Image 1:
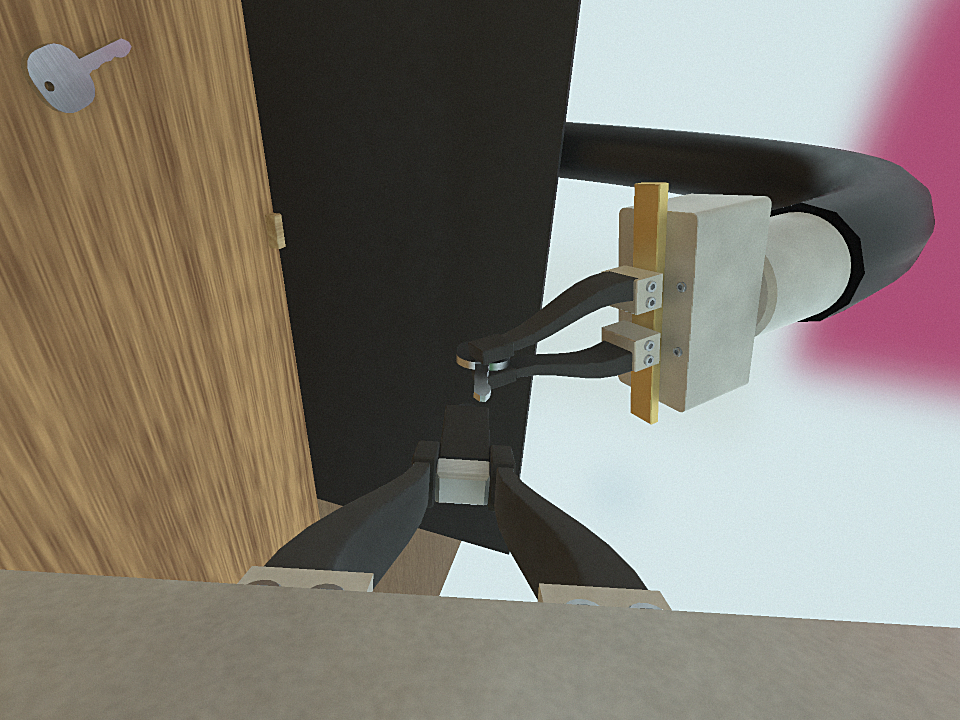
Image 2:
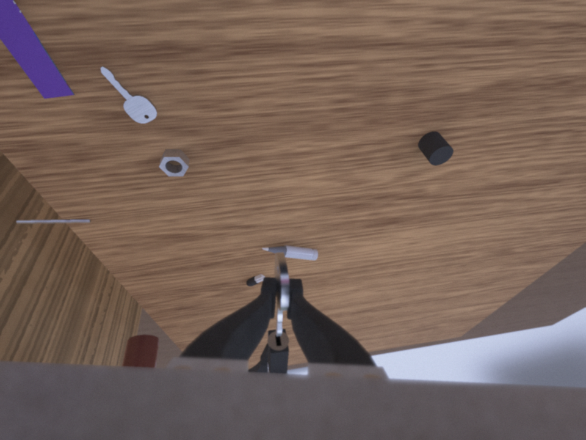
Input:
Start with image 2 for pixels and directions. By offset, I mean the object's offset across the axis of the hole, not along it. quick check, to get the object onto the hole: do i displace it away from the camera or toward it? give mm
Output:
away from the camera, 6 mm
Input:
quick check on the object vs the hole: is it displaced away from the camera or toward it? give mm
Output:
toward the camera, 6 mm
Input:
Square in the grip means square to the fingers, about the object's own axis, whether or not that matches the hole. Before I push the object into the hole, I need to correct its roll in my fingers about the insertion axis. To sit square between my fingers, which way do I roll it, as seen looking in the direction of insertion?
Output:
Clockwise
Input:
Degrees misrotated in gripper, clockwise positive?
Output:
-10°
